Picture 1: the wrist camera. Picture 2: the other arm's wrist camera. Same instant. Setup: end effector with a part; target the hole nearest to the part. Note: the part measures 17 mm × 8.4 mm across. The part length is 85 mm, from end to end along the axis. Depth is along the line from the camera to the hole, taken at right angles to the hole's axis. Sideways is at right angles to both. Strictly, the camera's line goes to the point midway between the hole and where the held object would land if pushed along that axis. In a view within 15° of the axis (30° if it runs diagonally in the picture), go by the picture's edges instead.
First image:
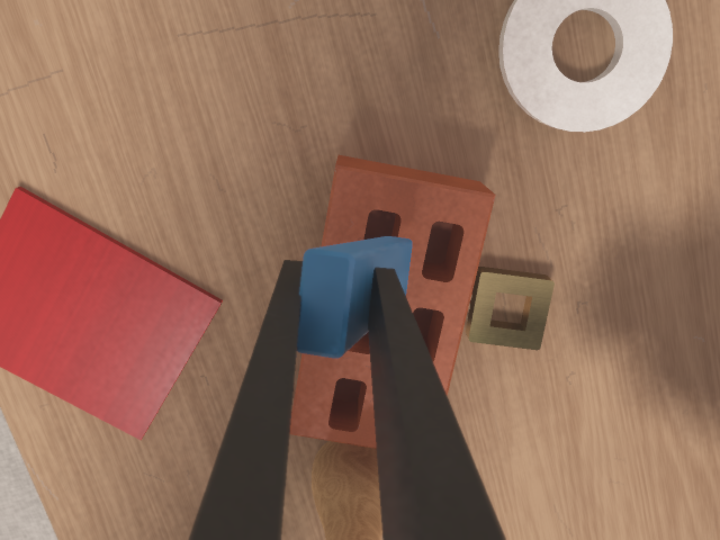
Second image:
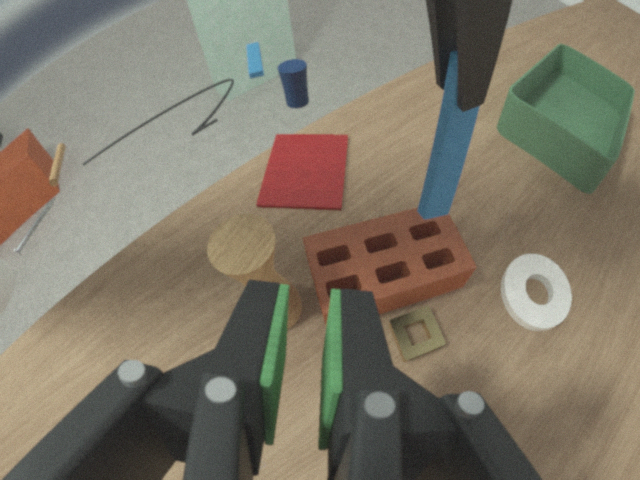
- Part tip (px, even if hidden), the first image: [394, 267]
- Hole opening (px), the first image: [380, 240]
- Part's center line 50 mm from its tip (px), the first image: [362, 283]
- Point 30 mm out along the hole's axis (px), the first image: [383, 265]
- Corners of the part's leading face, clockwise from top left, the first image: [385, 238], [410, 241], [403, 296], [379, 293]
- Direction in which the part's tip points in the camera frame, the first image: [0.18, -0.07, 0.98]
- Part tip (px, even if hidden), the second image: [432, 213]
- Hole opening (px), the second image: [425, 230]
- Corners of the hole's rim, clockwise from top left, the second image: [407, 227], [435, 219], [442, 233], [414, 241]
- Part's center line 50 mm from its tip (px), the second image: [455, 128]
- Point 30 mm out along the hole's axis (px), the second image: [434, 199]
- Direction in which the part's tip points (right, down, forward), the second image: [-0.02, 0.72, 0.70]
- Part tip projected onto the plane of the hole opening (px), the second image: [425, 236]
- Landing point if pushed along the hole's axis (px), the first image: [391, 247]
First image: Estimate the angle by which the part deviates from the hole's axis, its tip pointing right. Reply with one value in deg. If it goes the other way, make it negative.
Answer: 11
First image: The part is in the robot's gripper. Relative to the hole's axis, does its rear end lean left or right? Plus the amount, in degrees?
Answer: Left, 11 degrees
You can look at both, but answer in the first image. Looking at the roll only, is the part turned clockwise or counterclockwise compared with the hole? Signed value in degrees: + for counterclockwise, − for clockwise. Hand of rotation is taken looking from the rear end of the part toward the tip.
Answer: 5
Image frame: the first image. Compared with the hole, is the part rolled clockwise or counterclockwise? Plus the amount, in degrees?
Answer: Counterclockwise, 5 degrees
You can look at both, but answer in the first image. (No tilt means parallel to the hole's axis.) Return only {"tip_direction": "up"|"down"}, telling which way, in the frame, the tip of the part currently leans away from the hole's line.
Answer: {"tip_direction": "down"}
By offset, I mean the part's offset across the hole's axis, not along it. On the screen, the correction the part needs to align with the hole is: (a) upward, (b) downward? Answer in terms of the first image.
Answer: (a) upward
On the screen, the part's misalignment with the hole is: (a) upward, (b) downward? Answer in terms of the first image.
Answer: (b) downward
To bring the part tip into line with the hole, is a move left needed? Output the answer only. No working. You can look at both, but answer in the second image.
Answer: Yes
